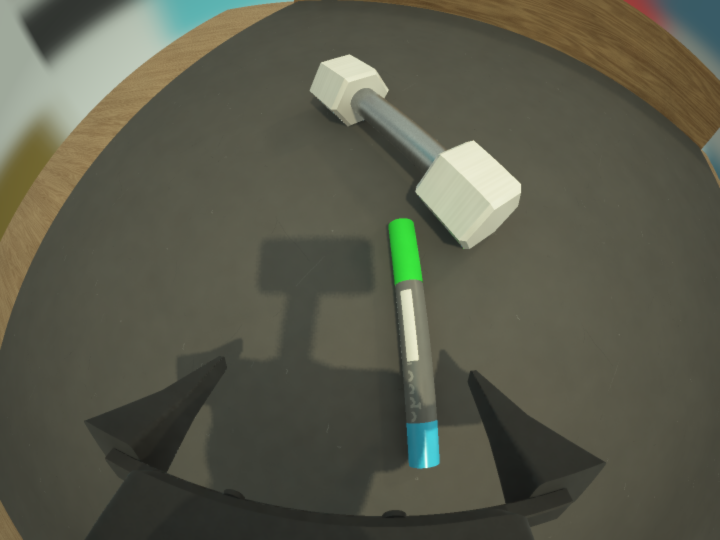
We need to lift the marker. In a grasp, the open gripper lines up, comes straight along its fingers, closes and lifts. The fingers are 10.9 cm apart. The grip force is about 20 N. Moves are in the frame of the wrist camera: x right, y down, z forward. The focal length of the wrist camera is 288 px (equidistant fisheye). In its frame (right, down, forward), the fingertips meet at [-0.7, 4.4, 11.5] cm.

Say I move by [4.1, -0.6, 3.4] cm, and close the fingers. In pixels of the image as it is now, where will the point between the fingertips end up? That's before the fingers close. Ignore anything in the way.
[422, 341]

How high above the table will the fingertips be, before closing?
0.8 cm

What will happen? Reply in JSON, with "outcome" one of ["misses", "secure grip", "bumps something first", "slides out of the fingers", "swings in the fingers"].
{"outcome": "secure grip"}

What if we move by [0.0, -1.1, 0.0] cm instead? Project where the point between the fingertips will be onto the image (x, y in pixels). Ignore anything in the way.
[343, 351]

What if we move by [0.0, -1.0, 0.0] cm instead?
[342, 352]

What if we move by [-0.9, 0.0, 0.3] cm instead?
[322, 372]
